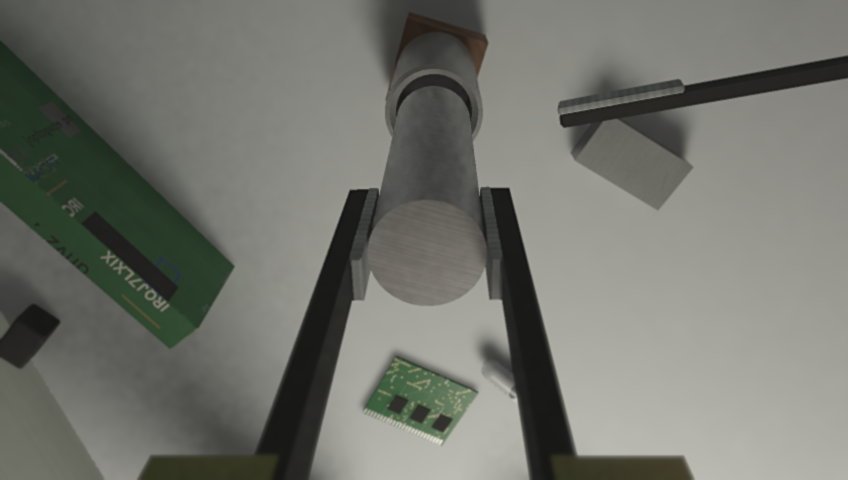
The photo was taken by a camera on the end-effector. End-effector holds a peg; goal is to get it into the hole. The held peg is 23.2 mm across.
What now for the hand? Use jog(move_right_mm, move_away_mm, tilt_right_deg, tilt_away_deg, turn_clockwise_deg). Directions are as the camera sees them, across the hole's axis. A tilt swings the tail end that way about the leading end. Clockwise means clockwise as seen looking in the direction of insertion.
jog(0.0, 0.0, 0, 0, 0)
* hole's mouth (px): [433, 113]
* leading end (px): [433, 122]
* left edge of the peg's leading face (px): [396, 121]
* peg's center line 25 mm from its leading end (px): [432, 148]
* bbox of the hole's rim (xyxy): [395, 75, 472, 150]
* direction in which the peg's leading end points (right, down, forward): [0.03, -0.44, 0.90]
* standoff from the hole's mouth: 10 mm
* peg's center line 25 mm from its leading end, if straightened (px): [432, 147]
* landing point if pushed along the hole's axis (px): [433, 113]
